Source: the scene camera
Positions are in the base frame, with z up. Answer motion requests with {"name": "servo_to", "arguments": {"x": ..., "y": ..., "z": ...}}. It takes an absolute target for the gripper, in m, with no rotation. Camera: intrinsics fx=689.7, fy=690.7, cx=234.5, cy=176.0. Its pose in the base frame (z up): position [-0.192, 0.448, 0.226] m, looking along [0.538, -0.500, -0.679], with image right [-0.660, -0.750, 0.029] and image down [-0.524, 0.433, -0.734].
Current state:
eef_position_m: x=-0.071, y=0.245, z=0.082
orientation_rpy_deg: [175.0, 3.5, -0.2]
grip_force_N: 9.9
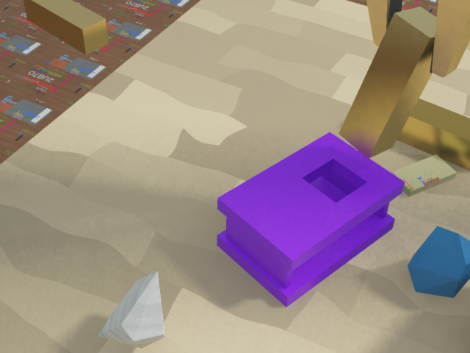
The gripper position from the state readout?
x=-0.071, y=0.245, z=0.082
